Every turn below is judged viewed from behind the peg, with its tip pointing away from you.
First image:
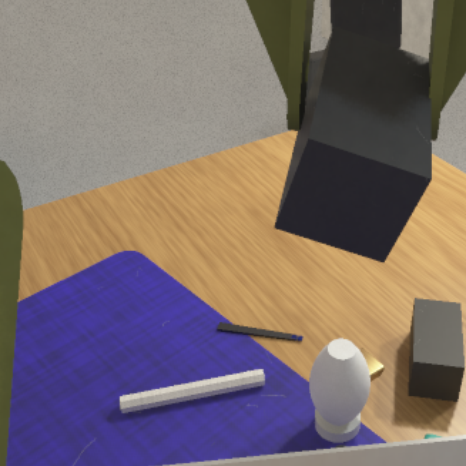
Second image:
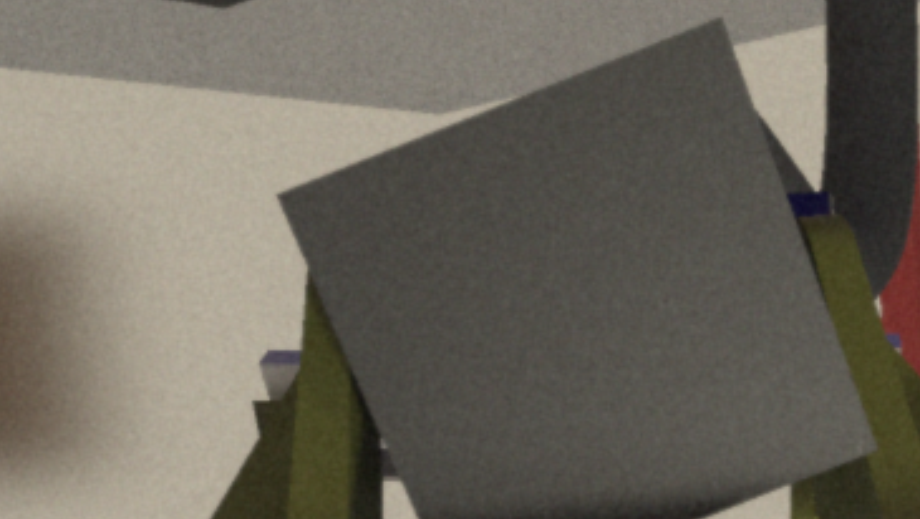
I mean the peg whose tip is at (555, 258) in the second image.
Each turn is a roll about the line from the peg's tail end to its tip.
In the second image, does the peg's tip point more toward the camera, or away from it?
away
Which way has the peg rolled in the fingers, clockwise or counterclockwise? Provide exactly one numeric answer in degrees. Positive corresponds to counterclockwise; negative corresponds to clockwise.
17
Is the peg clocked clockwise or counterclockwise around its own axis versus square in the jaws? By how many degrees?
17 degrees counterclockwise
